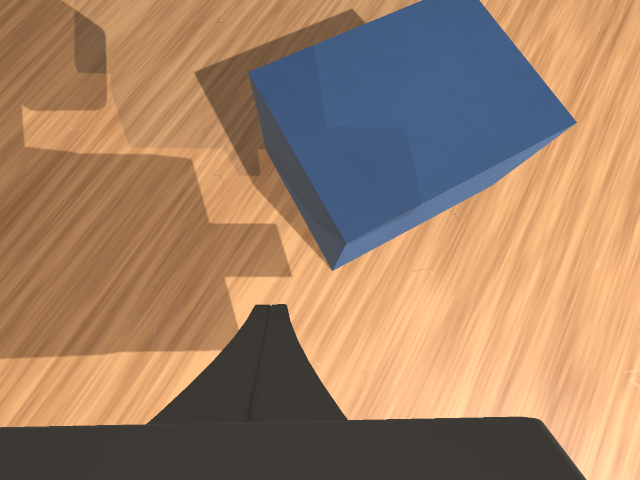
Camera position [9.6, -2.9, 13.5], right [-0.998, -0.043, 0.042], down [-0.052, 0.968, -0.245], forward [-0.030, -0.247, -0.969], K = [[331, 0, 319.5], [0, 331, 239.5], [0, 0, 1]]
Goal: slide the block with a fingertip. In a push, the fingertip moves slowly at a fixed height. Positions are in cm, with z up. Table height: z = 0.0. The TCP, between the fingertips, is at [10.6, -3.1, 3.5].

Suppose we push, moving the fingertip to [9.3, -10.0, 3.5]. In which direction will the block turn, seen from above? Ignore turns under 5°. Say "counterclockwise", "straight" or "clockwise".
clockwise
